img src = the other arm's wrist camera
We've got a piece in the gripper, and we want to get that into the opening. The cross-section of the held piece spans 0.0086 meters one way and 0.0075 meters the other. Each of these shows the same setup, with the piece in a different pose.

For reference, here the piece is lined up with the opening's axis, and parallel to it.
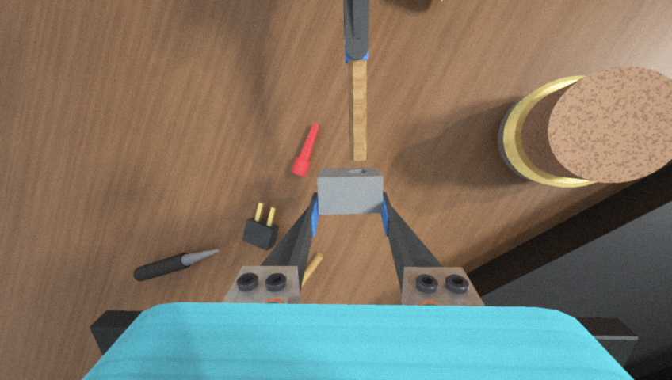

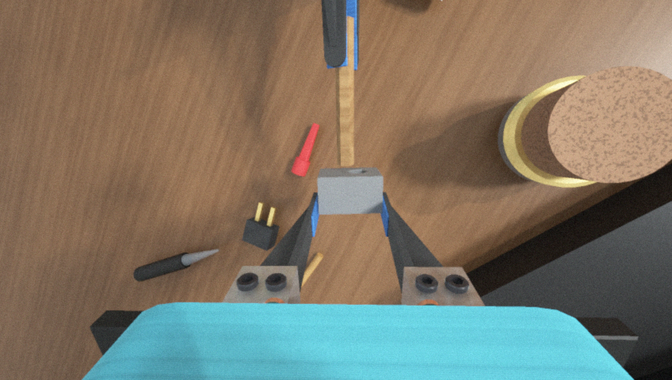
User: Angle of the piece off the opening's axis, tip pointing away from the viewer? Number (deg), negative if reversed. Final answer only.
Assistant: 5
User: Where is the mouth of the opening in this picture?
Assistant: (357, 171)
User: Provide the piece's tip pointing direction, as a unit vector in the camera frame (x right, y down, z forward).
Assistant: [0.02, 0.94, 0.35]
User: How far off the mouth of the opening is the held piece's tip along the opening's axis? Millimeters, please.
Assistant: 3 mm

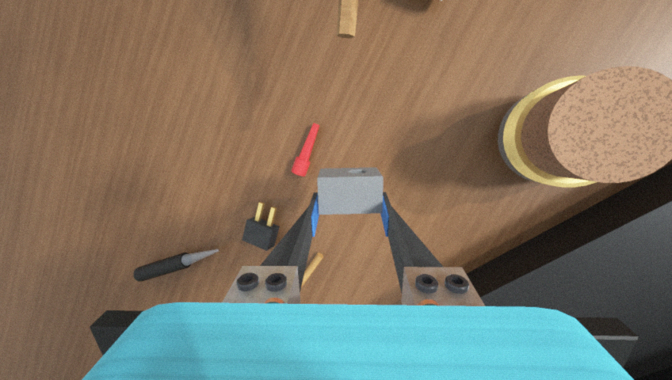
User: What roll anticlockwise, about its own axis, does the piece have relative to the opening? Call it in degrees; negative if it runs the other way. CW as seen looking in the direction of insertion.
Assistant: -12
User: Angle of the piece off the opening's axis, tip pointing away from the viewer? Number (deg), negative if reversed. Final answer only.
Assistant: 0
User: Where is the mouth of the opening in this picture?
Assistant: (357, 171)
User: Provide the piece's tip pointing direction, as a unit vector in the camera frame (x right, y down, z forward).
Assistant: [-0.08, 0.96, 0.27]
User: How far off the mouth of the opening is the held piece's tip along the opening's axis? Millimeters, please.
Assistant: 62 mm
